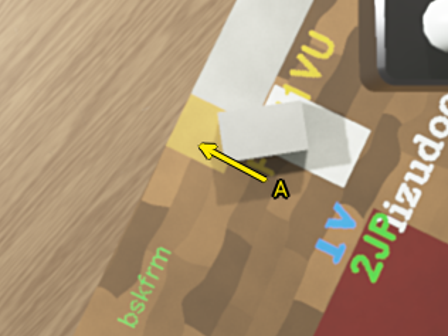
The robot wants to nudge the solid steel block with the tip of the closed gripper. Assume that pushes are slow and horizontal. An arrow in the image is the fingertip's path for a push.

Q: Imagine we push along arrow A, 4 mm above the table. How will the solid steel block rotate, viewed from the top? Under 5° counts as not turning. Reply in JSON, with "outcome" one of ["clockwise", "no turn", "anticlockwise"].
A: {"outcome": "clockwise"}
